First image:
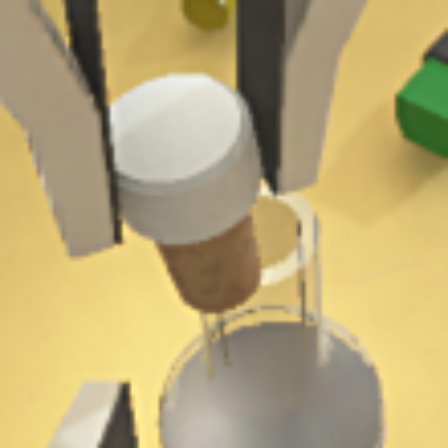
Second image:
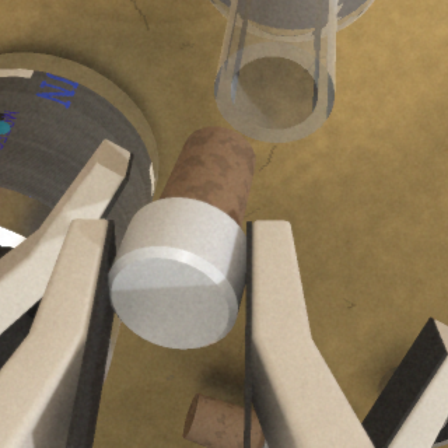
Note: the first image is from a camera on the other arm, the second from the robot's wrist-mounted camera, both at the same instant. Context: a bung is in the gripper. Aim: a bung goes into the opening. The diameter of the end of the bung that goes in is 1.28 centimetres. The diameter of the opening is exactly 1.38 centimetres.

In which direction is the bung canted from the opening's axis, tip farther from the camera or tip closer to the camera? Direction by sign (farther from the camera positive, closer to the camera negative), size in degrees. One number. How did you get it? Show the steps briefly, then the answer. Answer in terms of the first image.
Tip at [219, 275]
30 mm back along its center line: [173, 133]
If it were straight, that would be at [197, 123]
The difference has a component of 6.6 px closer to the camera
At about 6.26 px/mm, that's 6.6 / 6.26 = 1.1 mm
Its tail end leans asin(1.1 / 30) = 2° that way, so its tip points farther from the camera
Answer: +2
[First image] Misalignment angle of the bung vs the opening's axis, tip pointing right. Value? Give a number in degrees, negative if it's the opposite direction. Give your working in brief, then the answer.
Tip at [219, 275]
30 mm back along its center line: [173, 133]
If it were straight, that would be at [197, 123]
The difference has a component of 24.7 px left
At about 8.85 px/mm, that's 24.7 / 8.85 = 2.8 mm
Its tail end leans asin(2.8 / 30) = 5° that way, so its tip points right
Answer: +5
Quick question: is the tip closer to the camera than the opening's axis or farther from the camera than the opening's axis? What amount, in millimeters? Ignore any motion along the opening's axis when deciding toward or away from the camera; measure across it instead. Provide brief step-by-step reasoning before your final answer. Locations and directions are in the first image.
The first image: tip at [219, 275], opening at [253, 232]
The second image: tip at [219, 156], opening at [274, 93]
Let g be the gap along the axis, d the offset away from the first image's camera, and s the offset to the right in the first image
s ≈ -5.5 mm
In the first image it looks -5.2 mm out along the axis: 0.62 g + 0.79 d + 0.02 s = -5.2
In the second image it looks 10.8 mm out along the axis: 0.57 g - 0.81 d + 0.16 s = 10.8
Solving: g = 5.4 mm, d = -10.6 mm
Answer: Closer, 10.6 mm
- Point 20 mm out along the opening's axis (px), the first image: [244, 139]
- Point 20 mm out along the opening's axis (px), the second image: [264, 174]
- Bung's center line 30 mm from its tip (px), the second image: [172, 297]
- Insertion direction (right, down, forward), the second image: [0.10, -0.44, 0.89]
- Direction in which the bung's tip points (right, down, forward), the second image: [0.19, -0.44, 0.88]
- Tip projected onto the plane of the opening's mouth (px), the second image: [223, 136]
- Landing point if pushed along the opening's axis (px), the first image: [222, 298]
